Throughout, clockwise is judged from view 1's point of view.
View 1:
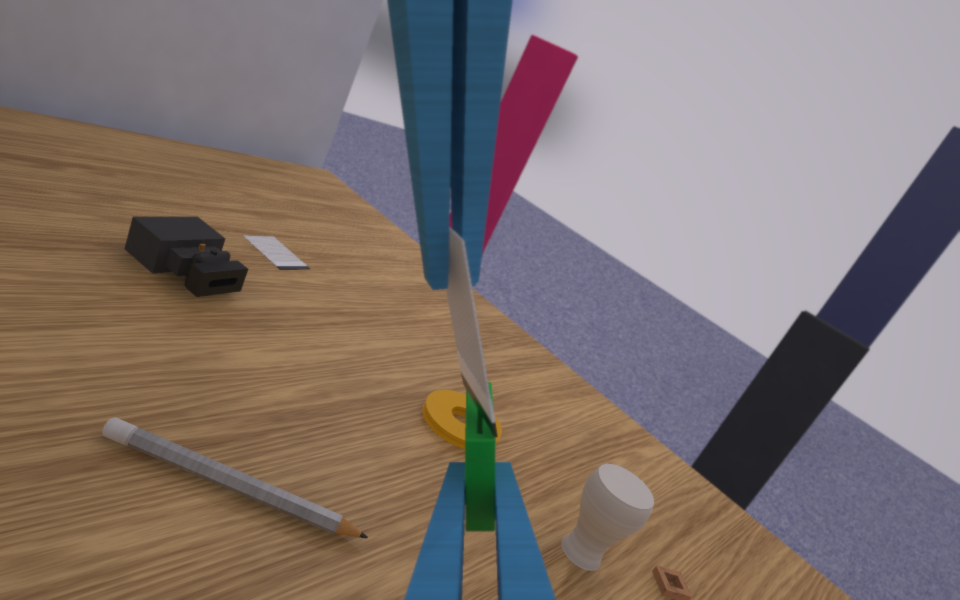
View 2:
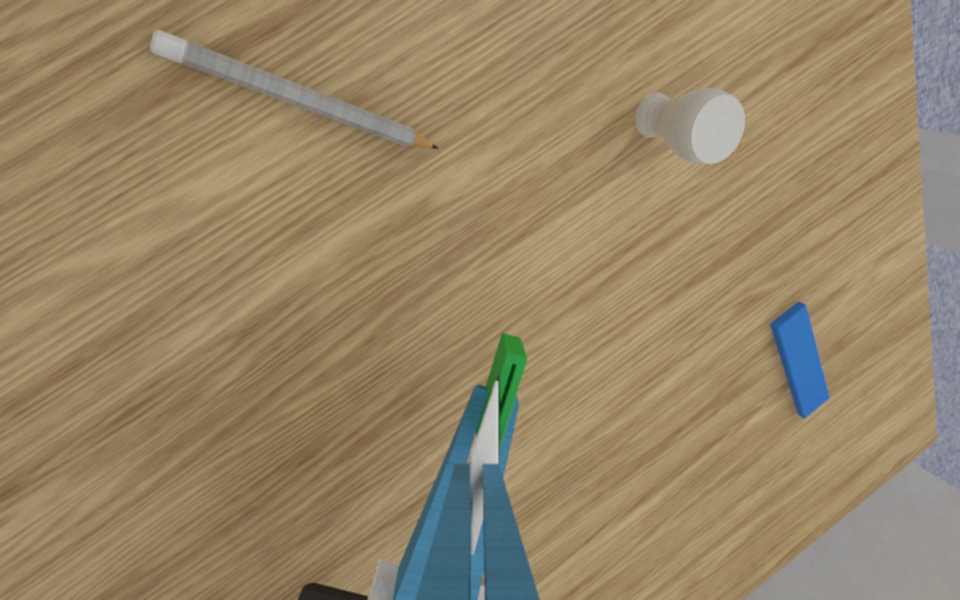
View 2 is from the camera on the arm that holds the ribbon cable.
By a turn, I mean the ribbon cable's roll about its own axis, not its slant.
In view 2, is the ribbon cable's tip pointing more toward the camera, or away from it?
away
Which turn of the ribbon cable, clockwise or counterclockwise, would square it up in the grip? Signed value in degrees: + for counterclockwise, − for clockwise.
-0.4
